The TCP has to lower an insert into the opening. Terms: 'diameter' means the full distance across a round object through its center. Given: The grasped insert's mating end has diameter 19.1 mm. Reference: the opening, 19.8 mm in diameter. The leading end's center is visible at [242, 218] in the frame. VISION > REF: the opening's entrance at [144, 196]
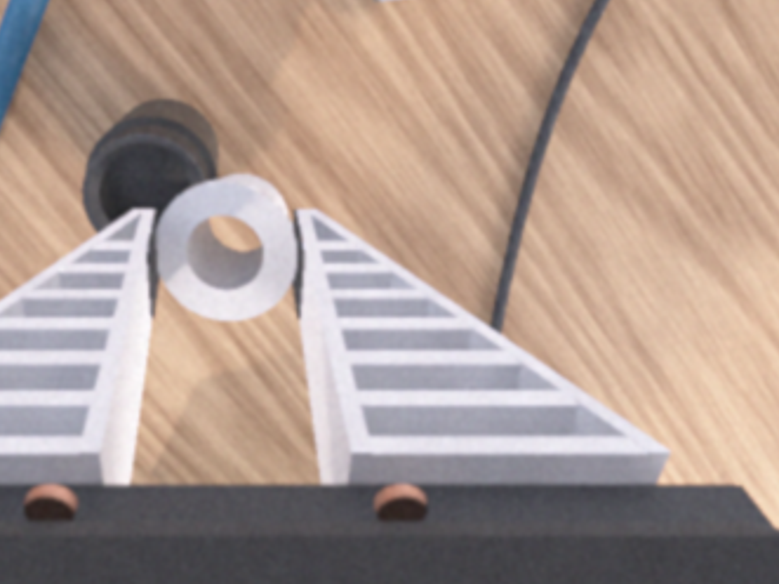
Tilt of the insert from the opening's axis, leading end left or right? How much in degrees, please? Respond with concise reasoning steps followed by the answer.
Leading end at [242, 218]
20 mm back along its center line: [226, 249]
If it were straight, that would be at [245, 250]
The difference has a component of 18.3 px left
At about 5.54 px/mm, that's 18.3 / 5.54 = 3.3 mm
Its rear end leans asin(3.3 / 20) = 9° that way, so its leading end points right
=> Right, 9°
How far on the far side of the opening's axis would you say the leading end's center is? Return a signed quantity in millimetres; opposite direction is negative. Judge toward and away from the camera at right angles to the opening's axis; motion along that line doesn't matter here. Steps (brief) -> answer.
Leading end at [242, 218], opening at [144, 196]
Gap along the axis ≈ 1.7 mm
Pushed straight in, it lands at [242, 216]
Its miss has a component of 2.4 px away from the camera
Scale that way ≈ 4.57 px/mm
Offset = 2.4 / 4.57 = 0.5 mm
=> 0.5
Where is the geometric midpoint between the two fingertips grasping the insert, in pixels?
[225, 240]
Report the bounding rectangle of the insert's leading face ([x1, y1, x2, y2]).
[197, 174, 287, 261]
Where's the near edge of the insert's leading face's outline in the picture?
[250, 175]
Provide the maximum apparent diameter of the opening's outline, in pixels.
94 px
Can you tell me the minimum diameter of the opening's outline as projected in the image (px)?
90 px
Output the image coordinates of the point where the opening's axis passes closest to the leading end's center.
[143, 199]
